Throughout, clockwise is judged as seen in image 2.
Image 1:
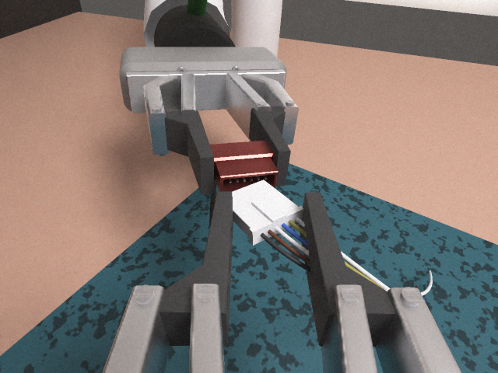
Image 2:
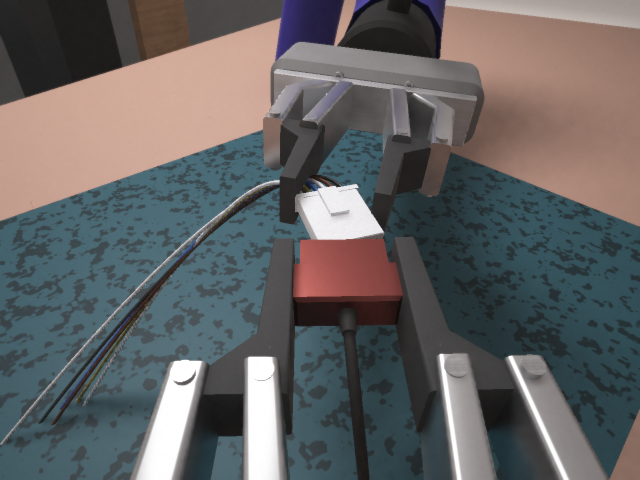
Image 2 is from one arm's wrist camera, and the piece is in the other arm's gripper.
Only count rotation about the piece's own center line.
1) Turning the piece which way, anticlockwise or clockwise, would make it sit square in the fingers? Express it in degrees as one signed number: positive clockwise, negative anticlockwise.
-2
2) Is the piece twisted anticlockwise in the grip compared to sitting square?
No
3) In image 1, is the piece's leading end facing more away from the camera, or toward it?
Away
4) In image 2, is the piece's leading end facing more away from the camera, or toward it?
Toward
